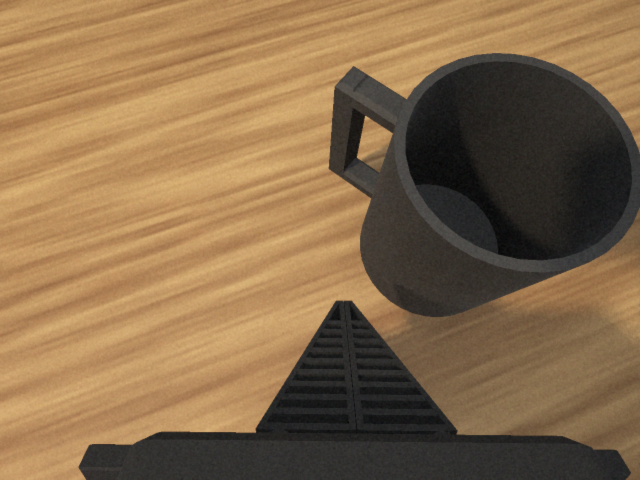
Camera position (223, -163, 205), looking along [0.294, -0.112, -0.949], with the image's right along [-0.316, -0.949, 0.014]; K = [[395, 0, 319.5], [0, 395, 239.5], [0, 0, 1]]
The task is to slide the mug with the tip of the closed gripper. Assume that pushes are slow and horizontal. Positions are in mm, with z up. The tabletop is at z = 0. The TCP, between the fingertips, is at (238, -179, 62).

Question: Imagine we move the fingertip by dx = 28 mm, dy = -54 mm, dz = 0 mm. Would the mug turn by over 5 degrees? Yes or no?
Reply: No
